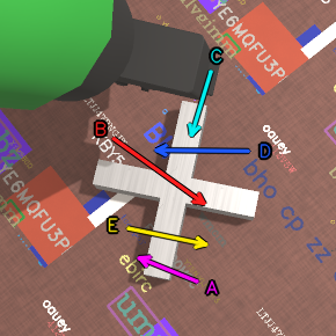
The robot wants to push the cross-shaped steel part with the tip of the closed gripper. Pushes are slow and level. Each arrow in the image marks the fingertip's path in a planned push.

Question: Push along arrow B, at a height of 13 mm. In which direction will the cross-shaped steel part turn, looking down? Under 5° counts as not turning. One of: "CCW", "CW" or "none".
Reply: CW
